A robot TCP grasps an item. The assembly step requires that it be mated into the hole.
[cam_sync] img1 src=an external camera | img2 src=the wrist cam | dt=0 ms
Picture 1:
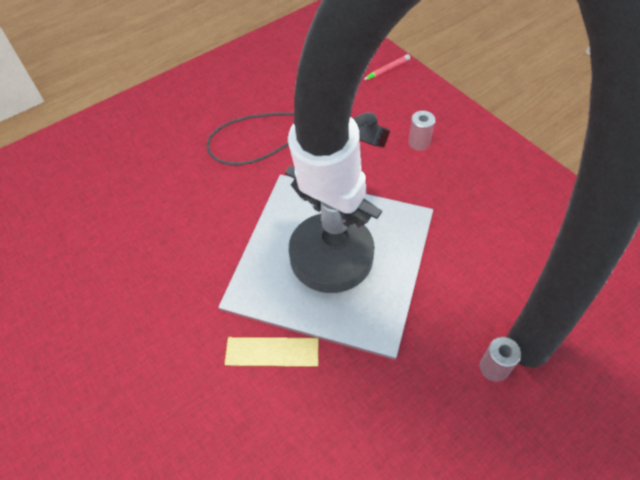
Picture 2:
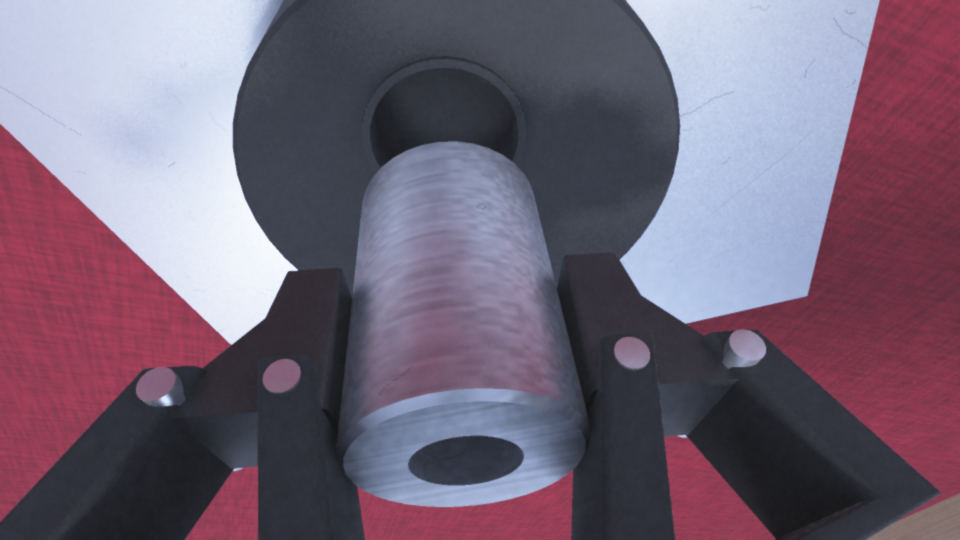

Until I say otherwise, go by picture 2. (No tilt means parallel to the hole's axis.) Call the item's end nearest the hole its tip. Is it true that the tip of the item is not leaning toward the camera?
No

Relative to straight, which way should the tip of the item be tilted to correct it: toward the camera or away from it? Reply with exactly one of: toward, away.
away

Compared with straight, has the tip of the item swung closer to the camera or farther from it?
closer
